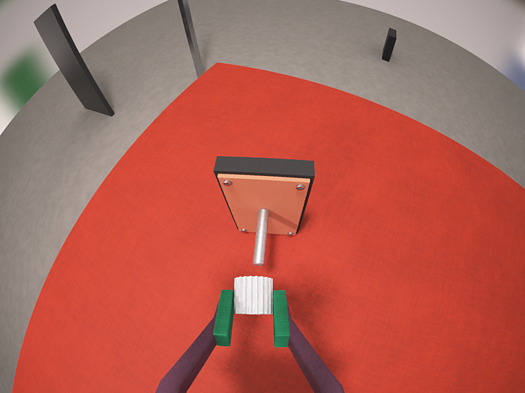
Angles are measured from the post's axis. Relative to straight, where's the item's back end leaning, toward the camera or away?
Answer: It's leaning toward the camera.
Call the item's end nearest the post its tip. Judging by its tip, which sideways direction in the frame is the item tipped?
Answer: Left
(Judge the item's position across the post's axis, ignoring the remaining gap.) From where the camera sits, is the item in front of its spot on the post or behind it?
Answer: in front
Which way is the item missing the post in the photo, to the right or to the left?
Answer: It's missing it to the left.
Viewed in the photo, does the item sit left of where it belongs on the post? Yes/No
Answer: Yes
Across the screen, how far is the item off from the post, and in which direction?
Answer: 2.1 mm to the left
